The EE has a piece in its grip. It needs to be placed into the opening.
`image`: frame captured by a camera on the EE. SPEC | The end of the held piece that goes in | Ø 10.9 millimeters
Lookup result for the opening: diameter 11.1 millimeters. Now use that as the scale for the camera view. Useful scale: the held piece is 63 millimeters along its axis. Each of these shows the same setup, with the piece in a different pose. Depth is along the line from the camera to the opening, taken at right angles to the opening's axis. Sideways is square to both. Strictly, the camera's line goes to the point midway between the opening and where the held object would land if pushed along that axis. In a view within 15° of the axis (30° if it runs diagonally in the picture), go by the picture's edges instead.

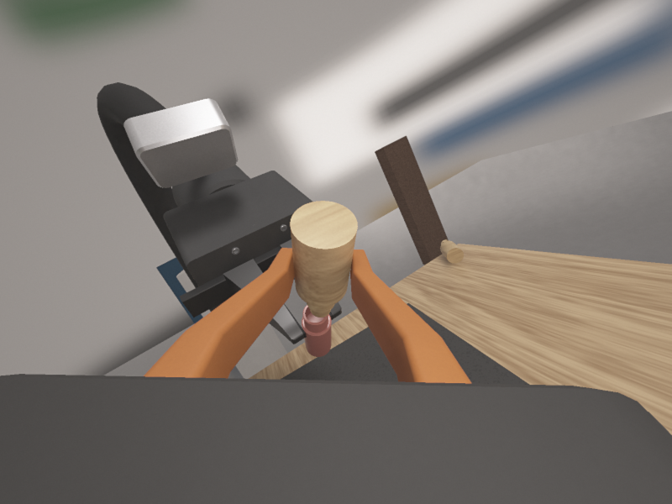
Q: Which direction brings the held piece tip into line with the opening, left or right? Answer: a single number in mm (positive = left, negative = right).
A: 2.7
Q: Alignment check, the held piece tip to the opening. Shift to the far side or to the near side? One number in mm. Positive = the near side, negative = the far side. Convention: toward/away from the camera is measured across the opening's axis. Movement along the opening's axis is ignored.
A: 0.6
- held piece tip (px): [320, 308]

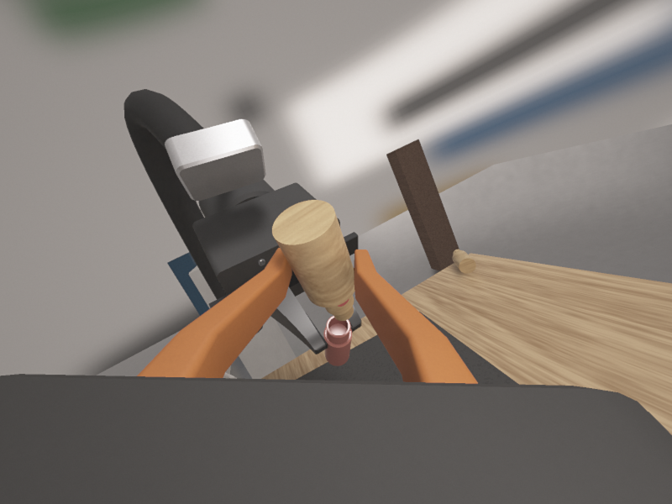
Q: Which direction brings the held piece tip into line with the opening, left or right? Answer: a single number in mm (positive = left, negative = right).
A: 2.4
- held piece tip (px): [343, 312]

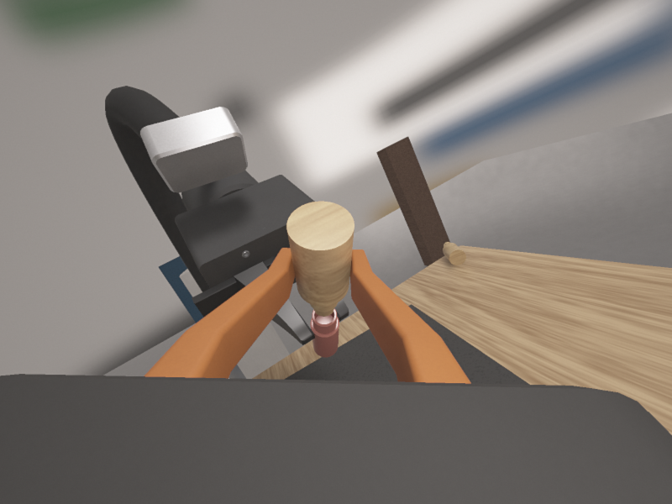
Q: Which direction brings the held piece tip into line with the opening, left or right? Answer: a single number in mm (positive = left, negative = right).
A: 0.0
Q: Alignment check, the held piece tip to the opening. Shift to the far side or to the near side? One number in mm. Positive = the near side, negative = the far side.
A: 0.0
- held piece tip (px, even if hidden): [324, 307]

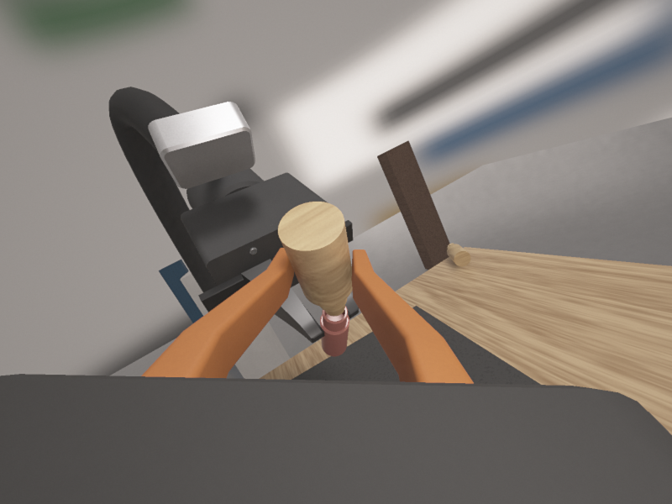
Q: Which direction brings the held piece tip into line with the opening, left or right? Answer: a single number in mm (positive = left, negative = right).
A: 0.0
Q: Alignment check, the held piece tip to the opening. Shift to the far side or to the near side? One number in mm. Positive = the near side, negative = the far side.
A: 0.1
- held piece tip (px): [334, 307]

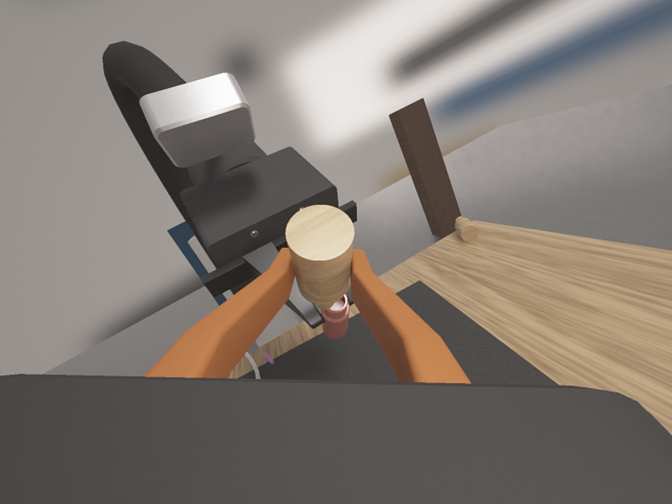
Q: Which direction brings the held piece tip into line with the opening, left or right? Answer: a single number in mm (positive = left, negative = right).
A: -5.5
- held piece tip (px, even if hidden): [324, 300]

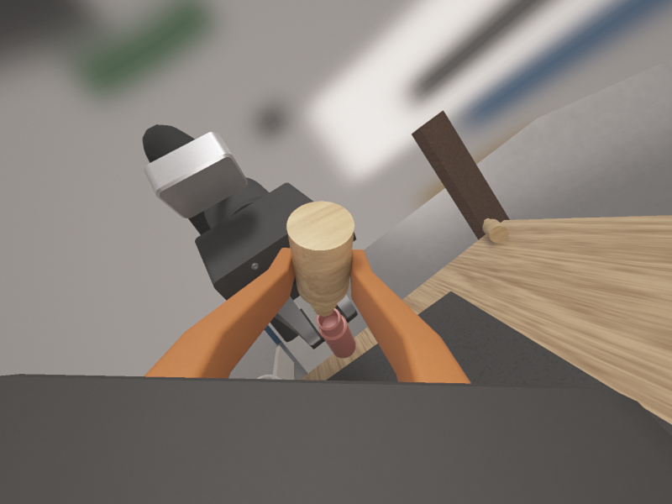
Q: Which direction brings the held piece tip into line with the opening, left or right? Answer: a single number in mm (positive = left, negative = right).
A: 0.8
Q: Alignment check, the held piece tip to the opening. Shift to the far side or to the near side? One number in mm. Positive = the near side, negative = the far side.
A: 1.3
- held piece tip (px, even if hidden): [324, 307]

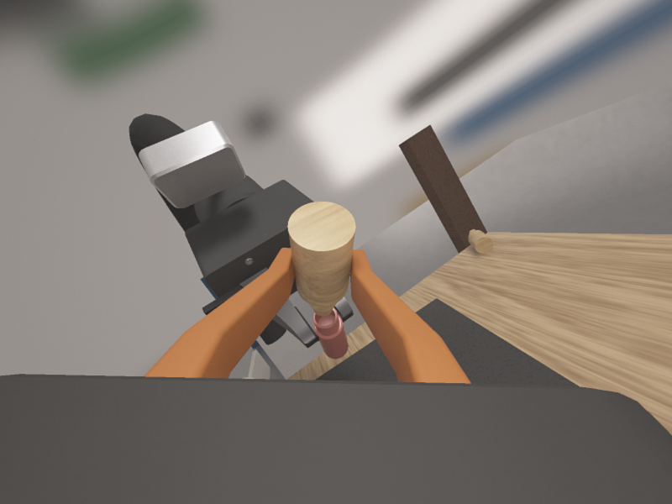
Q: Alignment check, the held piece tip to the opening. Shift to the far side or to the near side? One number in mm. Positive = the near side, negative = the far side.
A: 1.9
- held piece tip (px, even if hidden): [322, 307]
